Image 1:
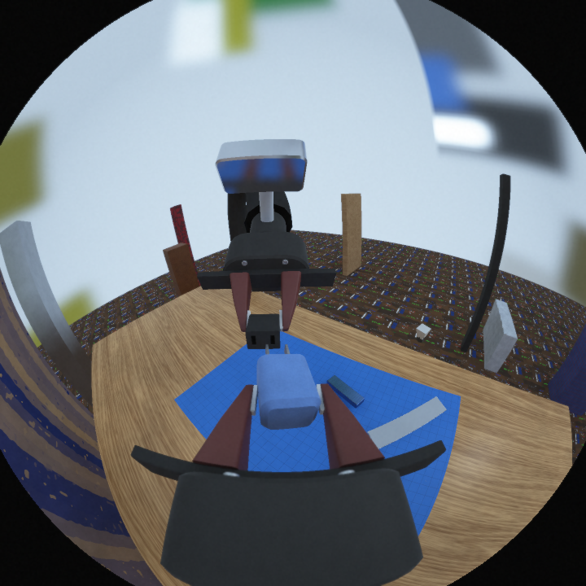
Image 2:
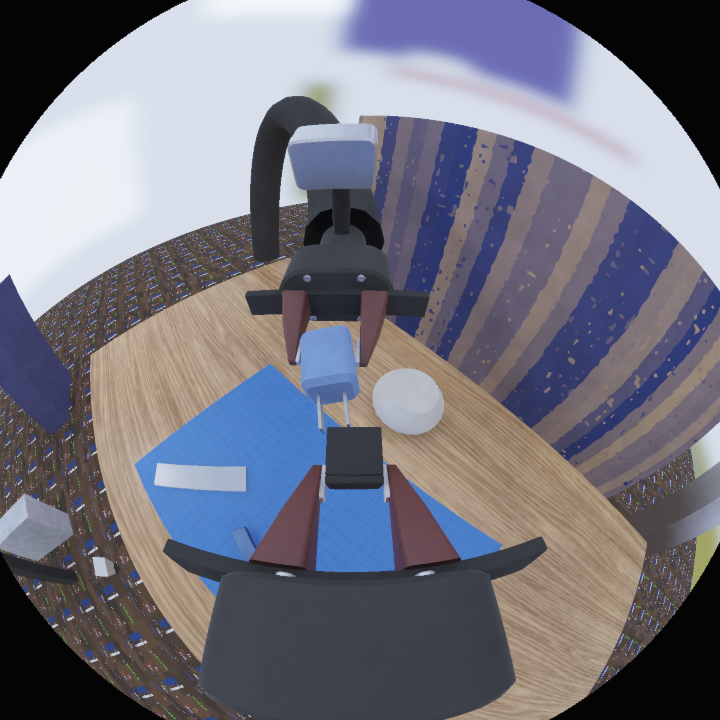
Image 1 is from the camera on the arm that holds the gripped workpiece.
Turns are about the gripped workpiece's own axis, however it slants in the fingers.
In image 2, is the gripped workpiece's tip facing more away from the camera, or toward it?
toward
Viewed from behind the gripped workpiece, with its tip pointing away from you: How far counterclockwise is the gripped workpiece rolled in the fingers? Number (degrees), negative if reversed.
-6.9
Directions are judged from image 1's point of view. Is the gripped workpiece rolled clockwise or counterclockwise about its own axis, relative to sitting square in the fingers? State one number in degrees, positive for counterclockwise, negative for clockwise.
-6.9
